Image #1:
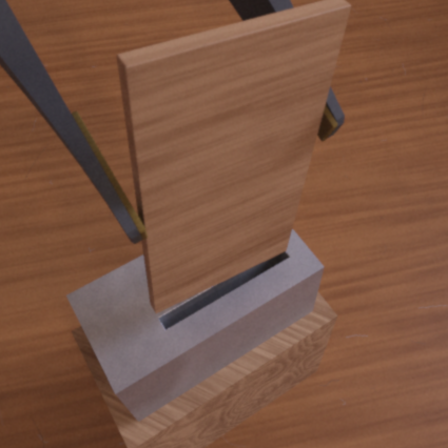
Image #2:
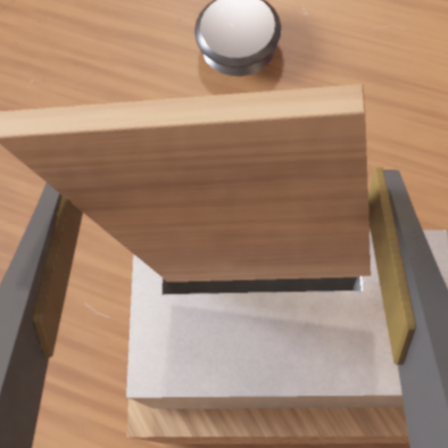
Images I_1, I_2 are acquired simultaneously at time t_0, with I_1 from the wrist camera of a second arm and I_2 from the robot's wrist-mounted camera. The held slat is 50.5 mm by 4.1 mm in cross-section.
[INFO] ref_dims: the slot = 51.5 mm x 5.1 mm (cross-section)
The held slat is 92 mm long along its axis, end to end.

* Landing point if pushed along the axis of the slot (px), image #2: [267, 280]
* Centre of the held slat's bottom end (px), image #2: [266, 270]

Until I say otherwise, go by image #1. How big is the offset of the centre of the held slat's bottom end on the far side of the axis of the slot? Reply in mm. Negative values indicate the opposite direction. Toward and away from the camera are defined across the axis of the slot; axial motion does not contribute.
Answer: -1.2

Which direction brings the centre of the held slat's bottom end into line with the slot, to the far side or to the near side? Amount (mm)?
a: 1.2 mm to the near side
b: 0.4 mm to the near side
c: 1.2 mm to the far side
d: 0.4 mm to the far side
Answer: c
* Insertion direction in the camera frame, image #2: [0.09, 0.43, 0.90]
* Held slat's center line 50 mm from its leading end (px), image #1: [230, 175]
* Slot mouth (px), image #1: [226, 286]
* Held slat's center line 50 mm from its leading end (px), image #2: [228, 209]
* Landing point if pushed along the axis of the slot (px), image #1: [223, 289]

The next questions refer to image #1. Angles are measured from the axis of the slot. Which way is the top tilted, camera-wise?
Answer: Away from the camera.
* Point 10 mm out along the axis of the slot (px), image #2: [259, 273]

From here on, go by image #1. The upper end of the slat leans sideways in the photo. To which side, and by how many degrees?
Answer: Right, 6°

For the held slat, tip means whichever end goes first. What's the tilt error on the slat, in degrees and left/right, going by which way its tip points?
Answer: 6° left
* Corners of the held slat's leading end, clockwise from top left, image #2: [167, 265], [369, 259], [371, 276], [166, 281]
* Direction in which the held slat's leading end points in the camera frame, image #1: [-0.09, 0.60, 0.79]

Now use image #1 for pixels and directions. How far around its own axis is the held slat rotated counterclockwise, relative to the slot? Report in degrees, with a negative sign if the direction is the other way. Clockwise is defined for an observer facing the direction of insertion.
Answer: -1

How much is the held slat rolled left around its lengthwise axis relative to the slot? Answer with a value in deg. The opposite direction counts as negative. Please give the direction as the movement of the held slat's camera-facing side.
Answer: 1
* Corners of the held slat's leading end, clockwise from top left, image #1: [150, 304], [280, 242], [286, 250], [155, 314]
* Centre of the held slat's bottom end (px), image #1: [221, 276]
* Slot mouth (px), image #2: [260, 282]

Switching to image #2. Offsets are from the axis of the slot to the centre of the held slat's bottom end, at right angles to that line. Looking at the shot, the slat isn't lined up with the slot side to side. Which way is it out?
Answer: Right

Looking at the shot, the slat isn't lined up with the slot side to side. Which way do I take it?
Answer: Left

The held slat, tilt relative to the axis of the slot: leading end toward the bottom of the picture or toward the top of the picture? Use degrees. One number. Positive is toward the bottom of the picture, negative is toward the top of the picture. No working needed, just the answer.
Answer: -1

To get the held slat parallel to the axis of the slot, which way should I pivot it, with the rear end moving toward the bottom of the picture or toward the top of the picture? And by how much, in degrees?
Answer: Up, 1°
